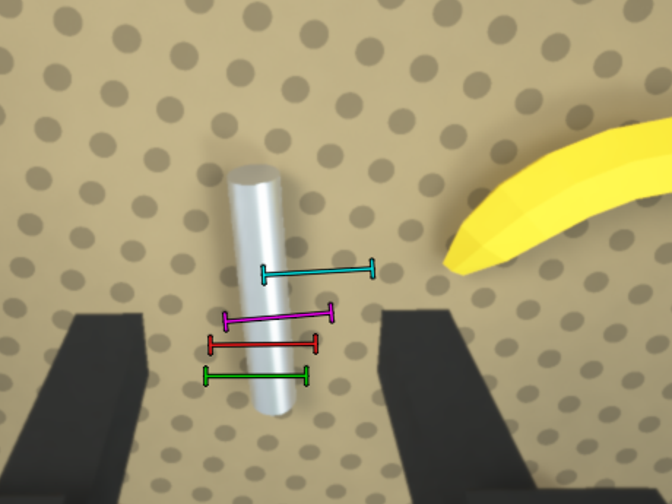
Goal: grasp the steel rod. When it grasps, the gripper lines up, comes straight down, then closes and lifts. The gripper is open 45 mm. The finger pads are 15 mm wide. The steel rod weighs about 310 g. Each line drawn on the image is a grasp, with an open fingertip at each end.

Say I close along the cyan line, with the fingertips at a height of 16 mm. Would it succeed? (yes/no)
no
